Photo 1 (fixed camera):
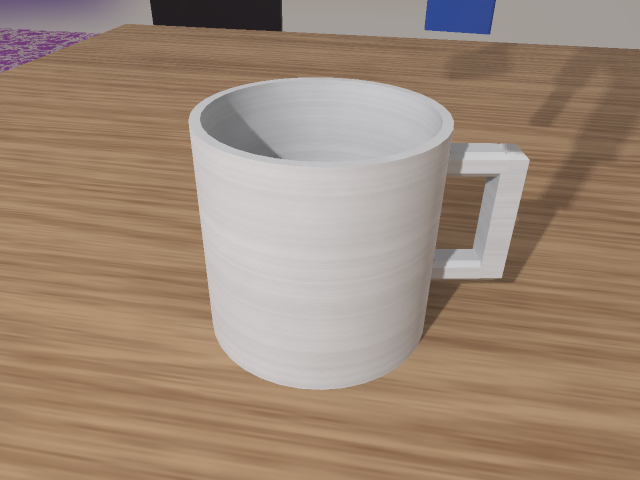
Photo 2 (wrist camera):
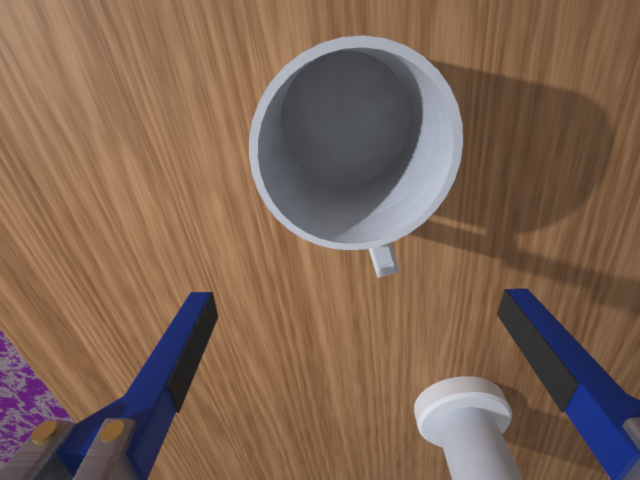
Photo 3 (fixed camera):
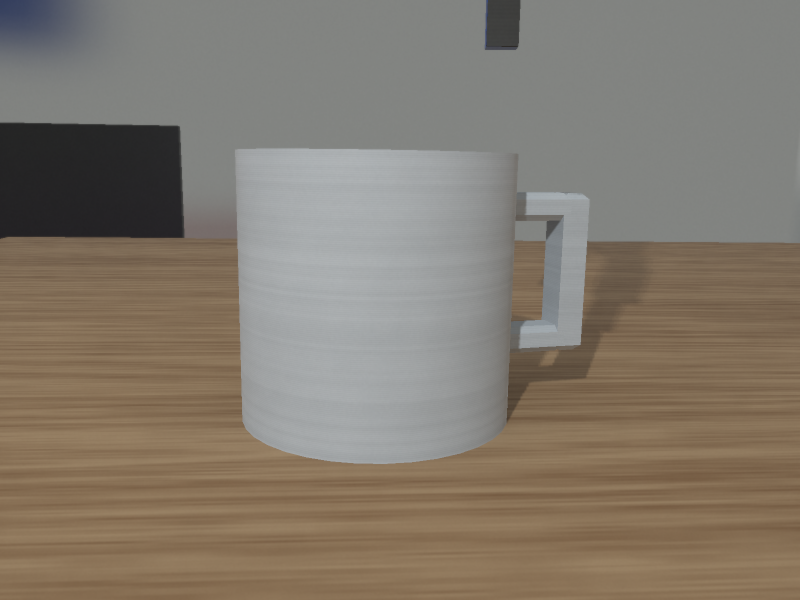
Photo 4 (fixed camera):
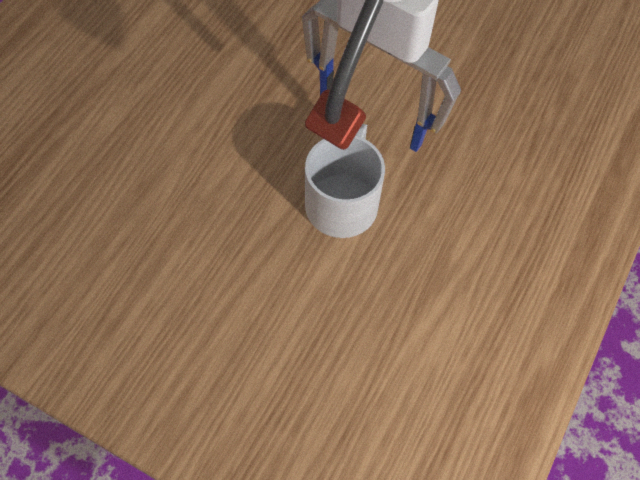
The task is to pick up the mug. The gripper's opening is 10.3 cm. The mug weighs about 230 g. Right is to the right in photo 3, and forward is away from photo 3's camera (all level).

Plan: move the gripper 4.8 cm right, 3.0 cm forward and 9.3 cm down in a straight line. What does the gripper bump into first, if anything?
Nothing
